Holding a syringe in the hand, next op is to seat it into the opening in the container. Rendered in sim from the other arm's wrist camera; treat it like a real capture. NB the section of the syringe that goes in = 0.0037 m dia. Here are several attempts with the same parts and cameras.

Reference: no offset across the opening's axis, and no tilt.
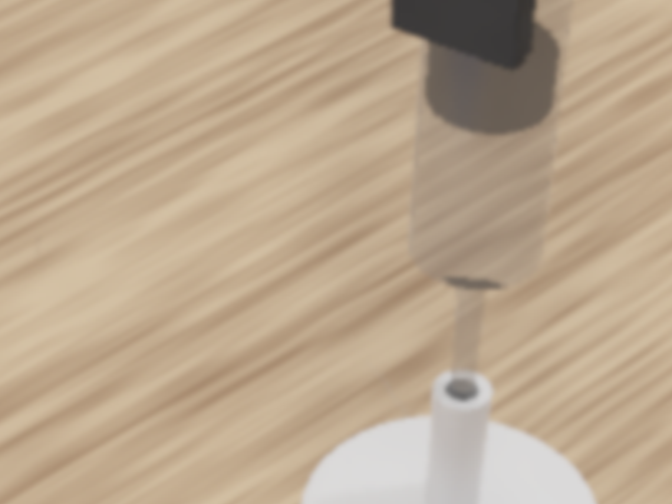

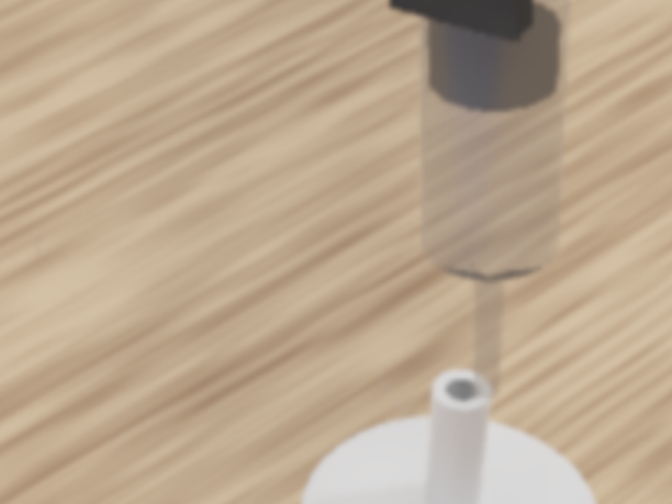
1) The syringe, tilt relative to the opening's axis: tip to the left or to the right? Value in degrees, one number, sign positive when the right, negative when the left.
+4

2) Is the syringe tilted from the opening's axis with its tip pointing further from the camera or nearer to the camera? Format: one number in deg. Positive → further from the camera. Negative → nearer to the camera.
-5

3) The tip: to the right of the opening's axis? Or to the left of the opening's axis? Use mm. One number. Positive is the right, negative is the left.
+3

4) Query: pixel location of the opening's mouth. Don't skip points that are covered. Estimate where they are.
(462, 389)

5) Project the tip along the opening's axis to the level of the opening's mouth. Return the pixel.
(484, 418)

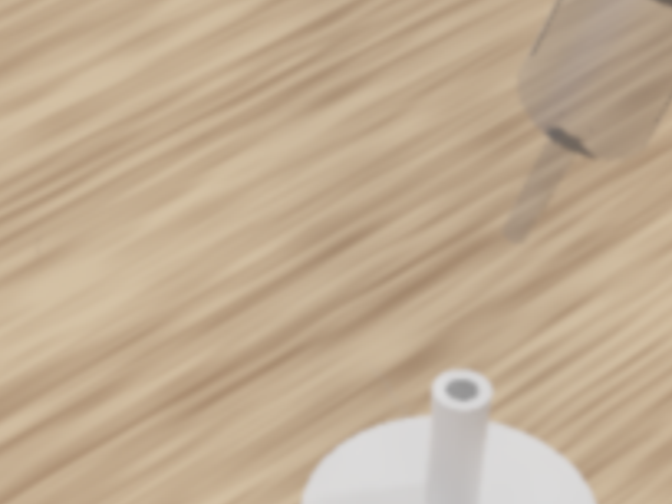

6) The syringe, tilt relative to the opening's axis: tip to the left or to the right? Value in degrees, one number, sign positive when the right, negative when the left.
-17

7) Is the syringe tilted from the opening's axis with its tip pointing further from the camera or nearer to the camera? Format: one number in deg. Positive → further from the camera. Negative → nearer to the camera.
+8

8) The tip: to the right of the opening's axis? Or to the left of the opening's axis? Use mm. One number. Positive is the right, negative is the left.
+4

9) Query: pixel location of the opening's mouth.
(462, 389)

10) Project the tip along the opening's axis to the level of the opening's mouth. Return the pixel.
(495, 405)

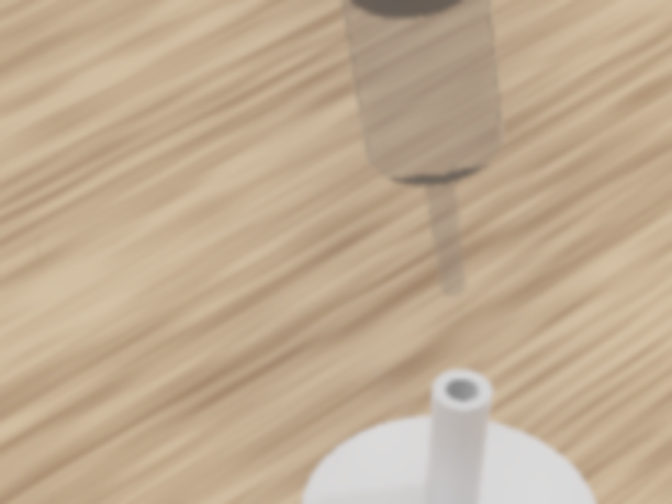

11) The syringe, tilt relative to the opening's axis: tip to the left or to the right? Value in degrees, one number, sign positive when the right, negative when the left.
+10

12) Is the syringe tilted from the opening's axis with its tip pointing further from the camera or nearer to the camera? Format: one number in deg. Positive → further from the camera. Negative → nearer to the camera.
+1

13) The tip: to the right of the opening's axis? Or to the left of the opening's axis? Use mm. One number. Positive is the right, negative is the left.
-2

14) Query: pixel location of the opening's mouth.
(462, 389)

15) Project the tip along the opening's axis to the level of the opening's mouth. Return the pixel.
(445, 378)
